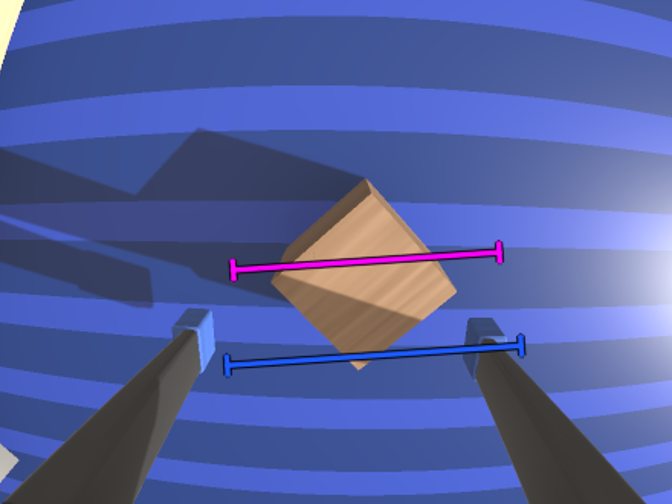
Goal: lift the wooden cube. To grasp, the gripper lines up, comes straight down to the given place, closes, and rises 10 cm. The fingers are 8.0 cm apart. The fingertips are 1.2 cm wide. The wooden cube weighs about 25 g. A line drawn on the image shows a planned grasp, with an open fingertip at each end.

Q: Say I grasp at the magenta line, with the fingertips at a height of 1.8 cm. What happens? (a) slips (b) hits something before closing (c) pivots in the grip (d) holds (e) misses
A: d
